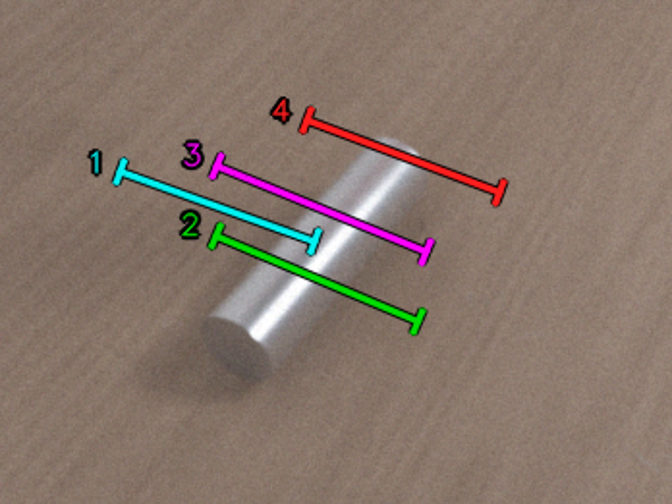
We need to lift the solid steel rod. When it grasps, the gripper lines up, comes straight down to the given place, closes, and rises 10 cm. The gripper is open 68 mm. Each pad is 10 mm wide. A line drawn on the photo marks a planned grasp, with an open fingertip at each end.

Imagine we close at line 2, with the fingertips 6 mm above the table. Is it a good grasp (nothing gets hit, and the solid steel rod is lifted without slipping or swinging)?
Yes
